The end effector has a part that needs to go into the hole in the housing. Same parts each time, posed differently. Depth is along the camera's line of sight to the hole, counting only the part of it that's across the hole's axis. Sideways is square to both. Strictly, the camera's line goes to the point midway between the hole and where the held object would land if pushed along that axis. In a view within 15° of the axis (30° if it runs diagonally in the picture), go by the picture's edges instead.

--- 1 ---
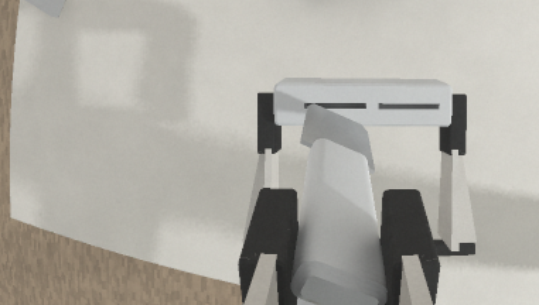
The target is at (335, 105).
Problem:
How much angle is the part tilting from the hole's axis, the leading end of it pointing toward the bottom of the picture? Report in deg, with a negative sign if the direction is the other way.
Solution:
-8

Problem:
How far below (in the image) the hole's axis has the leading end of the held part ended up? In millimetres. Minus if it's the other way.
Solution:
+2.1

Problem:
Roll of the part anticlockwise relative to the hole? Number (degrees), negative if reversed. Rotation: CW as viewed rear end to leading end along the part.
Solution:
-24
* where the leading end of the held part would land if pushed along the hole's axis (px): (337, 110)

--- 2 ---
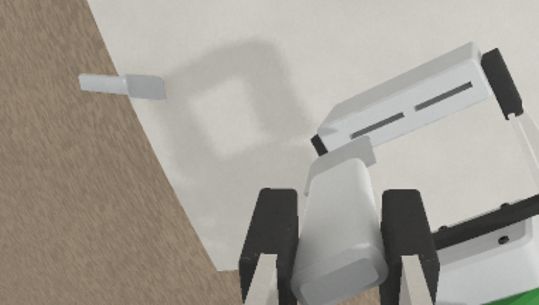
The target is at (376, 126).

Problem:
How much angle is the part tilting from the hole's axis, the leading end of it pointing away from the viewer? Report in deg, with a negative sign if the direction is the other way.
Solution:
+18

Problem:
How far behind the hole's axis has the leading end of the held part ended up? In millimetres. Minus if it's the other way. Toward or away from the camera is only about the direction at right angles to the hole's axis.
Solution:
+9.1

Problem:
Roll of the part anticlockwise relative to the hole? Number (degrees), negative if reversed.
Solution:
-1
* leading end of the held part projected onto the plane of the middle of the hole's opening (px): (348, 133)

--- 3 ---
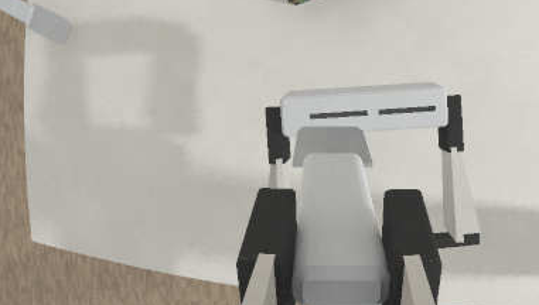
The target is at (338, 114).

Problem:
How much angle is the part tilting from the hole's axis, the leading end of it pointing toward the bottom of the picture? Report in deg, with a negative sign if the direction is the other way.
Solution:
-5

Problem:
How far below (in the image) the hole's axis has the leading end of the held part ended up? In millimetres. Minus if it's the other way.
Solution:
+1.2

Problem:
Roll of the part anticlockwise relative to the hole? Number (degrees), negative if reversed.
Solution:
-4
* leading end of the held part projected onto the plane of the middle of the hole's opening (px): (331, 117)

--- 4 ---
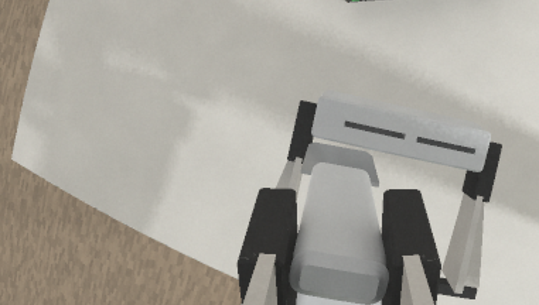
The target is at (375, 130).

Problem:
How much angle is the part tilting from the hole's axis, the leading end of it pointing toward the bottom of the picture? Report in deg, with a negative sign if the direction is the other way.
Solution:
-1

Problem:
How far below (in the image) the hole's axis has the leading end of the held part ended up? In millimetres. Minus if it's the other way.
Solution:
+5.7

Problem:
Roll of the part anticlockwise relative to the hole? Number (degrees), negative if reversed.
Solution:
+2
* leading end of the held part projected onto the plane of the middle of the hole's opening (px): (341, 143)
